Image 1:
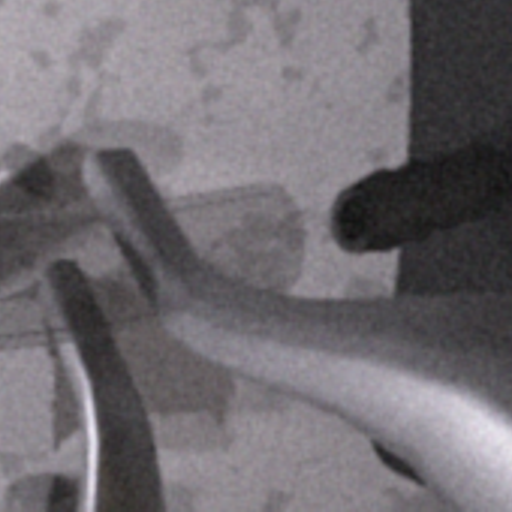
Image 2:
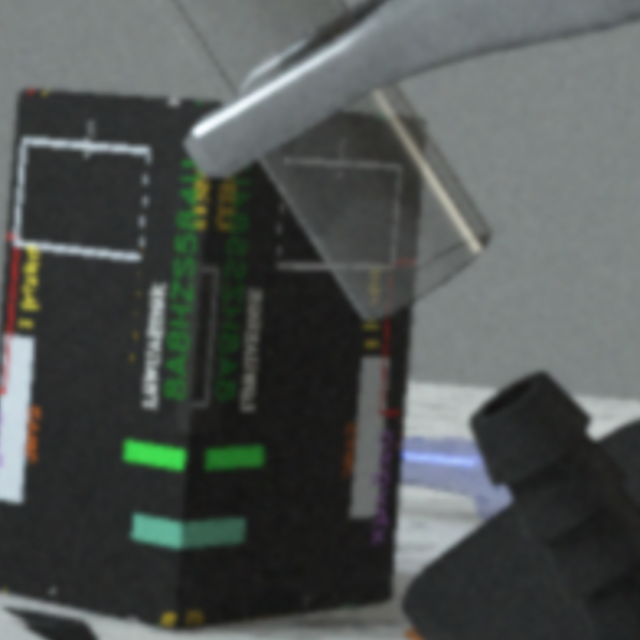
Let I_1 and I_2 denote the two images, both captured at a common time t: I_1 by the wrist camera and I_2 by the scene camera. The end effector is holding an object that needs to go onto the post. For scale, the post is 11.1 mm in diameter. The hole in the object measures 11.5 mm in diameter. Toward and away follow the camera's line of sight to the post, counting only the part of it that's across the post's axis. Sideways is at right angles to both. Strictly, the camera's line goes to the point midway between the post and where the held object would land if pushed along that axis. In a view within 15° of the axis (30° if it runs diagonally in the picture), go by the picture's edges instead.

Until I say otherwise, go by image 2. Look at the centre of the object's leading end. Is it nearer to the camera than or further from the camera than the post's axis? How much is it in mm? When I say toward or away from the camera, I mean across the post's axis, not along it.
0.0 mm

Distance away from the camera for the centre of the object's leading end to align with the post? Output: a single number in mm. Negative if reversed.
0.0
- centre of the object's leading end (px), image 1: [268, 241]
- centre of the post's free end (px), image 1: [352, 219]
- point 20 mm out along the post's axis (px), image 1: [222, 251]
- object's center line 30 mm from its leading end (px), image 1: [26, 280]
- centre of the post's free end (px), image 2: [507, 398]
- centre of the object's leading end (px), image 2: [428, 276]
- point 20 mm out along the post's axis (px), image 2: [390, 217]
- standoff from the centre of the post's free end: 13.5 mm
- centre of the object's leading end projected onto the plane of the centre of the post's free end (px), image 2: [507, 398]
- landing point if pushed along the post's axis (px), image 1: [352, 219]
